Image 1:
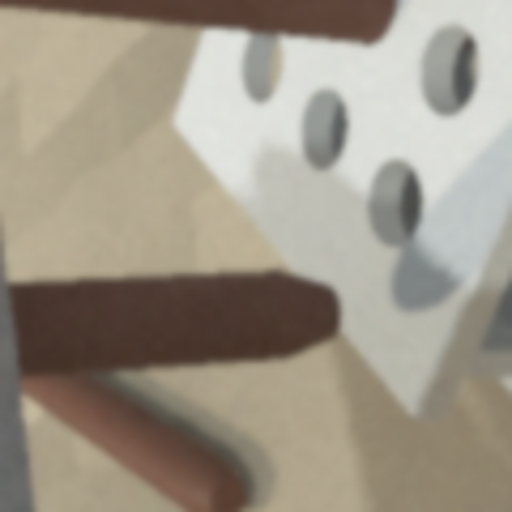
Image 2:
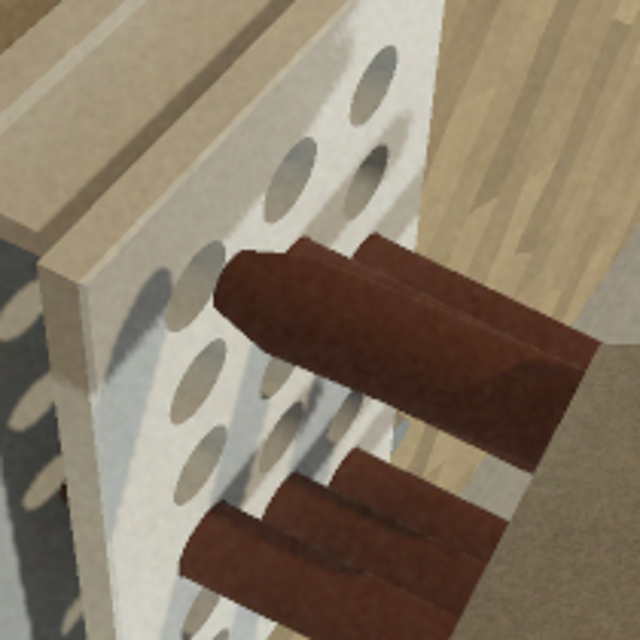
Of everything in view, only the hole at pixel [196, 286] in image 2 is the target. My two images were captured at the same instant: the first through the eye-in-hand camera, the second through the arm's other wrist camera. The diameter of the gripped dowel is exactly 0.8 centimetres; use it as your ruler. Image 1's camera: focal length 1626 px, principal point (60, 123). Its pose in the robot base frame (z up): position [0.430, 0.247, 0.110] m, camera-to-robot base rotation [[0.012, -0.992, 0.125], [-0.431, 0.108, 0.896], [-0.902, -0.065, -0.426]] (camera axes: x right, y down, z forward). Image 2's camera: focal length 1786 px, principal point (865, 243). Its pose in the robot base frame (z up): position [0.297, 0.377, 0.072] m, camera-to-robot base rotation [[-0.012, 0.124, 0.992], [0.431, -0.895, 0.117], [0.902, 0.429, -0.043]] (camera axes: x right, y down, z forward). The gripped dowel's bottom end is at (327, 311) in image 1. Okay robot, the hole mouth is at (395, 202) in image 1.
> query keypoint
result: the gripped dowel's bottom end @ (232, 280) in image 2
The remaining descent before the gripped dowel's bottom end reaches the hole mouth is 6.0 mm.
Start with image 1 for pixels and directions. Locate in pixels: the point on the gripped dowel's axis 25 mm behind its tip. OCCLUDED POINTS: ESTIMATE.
(70, 326)
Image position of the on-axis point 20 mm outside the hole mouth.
(204, 192)
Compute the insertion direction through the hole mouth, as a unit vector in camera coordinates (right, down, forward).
[0.90, 0.06, 0.43]
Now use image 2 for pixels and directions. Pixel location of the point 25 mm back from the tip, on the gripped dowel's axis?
(532, 406)
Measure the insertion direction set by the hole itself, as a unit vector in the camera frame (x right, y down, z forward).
[-0.90, -0.43, 0.04]
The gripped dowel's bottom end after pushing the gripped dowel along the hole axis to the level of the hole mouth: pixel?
(162, 247)
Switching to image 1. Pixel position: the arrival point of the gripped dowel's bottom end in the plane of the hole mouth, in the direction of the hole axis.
(381, 312)
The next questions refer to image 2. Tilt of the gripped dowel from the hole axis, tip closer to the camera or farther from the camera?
farther
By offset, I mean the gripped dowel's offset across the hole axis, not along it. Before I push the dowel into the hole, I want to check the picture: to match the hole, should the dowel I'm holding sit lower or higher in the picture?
lower
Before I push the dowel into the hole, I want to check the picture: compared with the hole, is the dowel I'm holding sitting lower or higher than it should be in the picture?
higher
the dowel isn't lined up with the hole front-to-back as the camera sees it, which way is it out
forward, toward the camera
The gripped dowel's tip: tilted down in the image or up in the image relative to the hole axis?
down
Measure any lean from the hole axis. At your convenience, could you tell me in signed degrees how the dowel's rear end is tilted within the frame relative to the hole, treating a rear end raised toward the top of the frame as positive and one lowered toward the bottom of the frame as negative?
+3°
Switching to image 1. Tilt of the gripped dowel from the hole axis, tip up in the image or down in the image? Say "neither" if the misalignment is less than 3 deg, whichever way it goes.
up
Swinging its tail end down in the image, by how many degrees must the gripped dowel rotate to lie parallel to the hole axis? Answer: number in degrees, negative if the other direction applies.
-4
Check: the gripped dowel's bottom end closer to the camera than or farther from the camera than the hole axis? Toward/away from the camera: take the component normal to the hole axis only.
farther
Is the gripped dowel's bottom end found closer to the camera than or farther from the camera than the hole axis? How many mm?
farther, 1.7 mm
